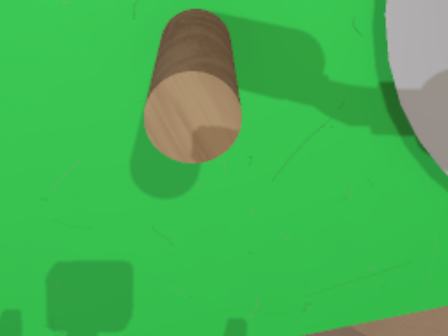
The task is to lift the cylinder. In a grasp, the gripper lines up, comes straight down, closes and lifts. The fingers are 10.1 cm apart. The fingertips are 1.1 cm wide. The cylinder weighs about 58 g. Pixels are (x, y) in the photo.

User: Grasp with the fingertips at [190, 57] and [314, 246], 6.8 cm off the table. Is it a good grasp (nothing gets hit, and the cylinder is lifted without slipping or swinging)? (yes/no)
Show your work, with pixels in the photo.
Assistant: Way in: a finger hits the cylinder at [173, 93].
Answer: no
